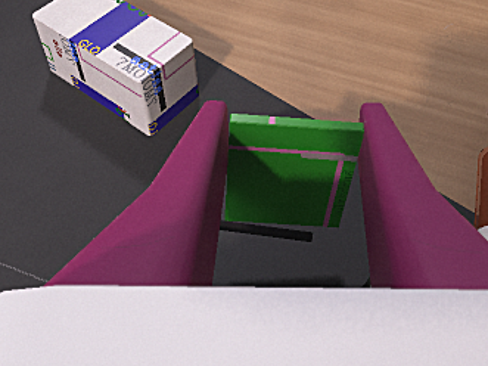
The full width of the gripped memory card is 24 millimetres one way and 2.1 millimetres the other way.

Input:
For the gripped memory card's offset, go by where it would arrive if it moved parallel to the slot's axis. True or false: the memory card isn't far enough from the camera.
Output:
True
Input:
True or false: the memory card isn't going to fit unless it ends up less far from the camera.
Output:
False
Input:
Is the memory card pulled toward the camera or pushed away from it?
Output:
pulled
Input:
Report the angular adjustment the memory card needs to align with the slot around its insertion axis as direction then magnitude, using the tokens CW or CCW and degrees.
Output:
CW 8
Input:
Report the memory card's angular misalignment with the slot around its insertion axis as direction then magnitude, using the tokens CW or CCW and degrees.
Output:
CCW 8
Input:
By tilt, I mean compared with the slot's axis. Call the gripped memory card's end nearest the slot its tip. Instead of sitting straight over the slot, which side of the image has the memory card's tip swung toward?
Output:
Left
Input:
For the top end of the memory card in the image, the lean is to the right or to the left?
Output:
right
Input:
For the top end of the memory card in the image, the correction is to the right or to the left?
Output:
left
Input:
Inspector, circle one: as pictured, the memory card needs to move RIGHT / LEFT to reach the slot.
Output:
Left
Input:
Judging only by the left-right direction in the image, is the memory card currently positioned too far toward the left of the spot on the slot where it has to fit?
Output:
No
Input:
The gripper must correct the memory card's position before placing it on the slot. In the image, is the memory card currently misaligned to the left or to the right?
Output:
To the right
